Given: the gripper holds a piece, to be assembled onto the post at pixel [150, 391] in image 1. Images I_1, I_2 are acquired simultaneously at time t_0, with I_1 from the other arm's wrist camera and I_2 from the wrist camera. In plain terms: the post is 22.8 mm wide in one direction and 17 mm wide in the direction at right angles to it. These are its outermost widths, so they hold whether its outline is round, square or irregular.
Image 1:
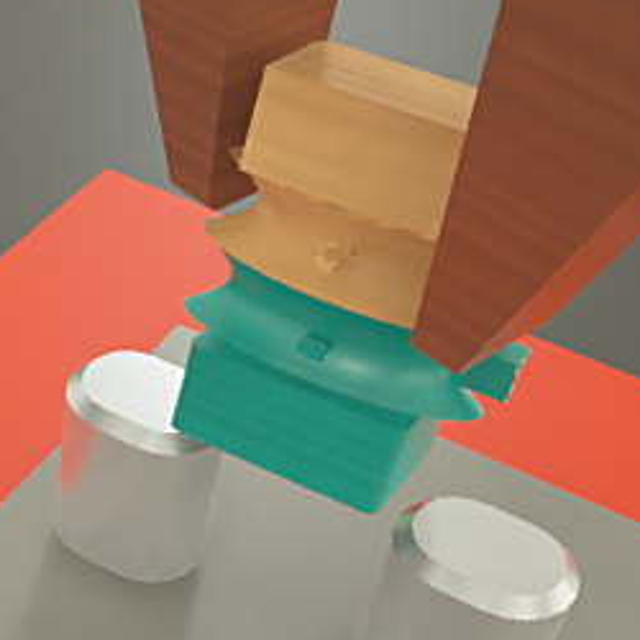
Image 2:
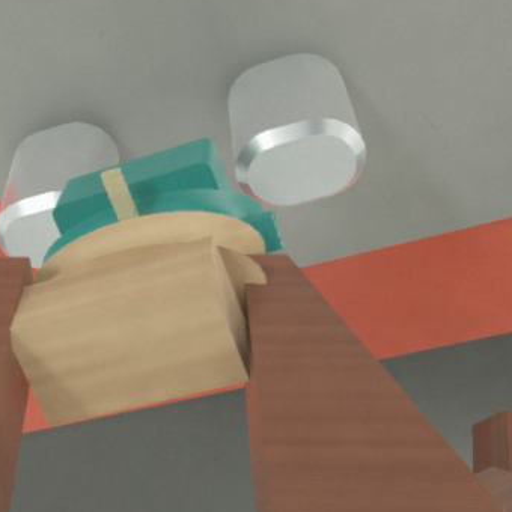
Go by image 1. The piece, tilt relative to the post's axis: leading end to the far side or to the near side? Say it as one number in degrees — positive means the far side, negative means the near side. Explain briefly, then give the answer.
If it were straight, the piece would be seen about 50° from end-on
It's seen about 62° from end-on
Its back end leans 62 - 50 = 12° to the far side, so its leading end points to the near side
Final answer: -12

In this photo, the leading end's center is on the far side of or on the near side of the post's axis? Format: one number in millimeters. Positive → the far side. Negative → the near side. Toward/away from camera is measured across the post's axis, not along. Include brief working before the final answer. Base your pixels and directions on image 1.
Image 1: leading end at (301, 437), post at (150, 391)
Image 2: leading end at (156, 213), post at (51, 237)
Let g be the gap along the axis, d the offset away from image 1's camera, and s the offset to the right in image 1
s ≈ 20.2 mm
In image 1 it looks -3.3 mm out along the axis: 0.77 g + 0.64 d - 0.04 s = -3.3
In image 2 it looks -7.7 mm out along the axis: 0.63 g - 0.47 d - 0.62 s = -7.7
Solving: g = 2.5 mm, d = -6.9 mm
Final answer: -6.9

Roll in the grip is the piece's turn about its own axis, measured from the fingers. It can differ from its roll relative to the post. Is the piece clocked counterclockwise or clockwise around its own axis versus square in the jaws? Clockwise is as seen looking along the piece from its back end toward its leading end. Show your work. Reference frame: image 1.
Across its leading end, its midline runs from (203, 396) to (404, 482)
Square in the fingers, that would run from (222, 386) to (387, 494)
So it's rolled about 18° counterclockwise
Final answer: counterclockwise

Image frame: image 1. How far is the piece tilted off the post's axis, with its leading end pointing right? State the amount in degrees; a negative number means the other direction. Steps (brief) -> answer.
Leading end at (301, 437)
30 mm back along its center line: (374, 215)
If it were straight, that would be at (352, 237)
The difference has a component of 20.2 px right
At about 9.04 px/mm, that's 20.2 / 9.04 = 2.2 mm
Its back end leans asin(2.2 / 30) = 4° that way, so its leading end points left
Final answer: -4
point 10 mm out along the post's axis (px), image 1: (158, 331)
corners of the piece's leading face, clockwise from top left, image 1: (165, 427), (238, 366), (433, 448), (373, 519)
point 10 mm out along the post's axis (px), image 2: (45, 272)
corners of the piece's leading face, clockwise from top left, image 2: (62, 180), (211, 134), (252, 245), (107, 285)
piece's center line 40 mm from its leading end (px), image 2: (129, 337)
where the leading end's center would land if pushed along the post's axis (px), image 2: (157, 204)
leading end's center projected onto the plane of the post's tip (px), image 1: (297, 452)

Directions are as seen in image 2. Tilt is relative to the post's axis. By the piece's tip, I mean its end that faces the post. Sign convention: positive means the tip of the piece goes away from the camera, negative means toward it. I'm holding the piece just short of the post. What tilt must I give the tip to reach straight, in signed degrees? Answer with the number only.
-11

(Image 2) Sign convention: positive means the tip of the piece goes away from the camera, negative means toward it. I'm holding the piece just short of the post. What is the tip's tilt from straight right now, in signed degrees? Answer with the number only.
11
